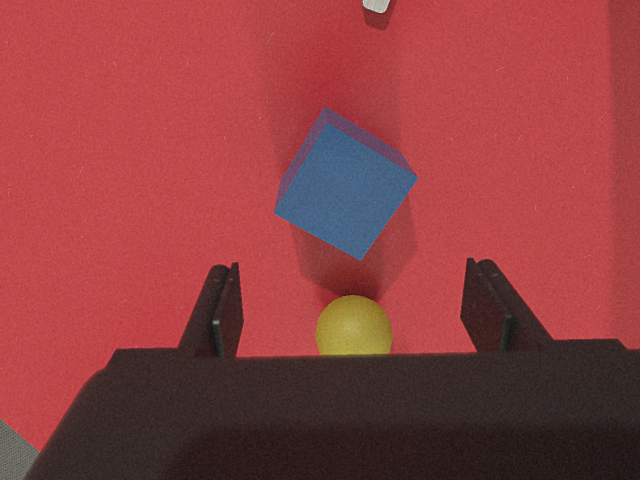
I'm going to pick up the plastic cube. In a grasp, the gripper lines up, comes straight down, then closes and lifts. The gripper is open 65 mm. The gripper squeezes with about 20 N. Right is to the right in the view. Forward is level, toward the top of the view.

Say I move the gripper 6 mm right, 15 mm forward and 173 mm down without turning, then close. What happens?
It slips out as the fingers close.

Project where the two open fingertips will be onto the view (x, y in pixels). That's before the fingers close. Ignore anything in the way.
(287, 127) and (395, 125)

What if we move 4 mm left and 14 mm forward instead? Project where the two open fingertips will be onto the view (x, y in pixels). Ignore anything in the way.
(223, 248) and (454, 243)

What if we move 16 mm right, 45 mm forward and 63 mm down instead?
(299, 103) and (473, 100)

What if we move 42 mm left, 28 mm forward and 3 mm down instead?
(81, 197) and (318, 193)

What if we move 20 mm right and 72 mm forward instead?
(308, 22) and (585, 17)
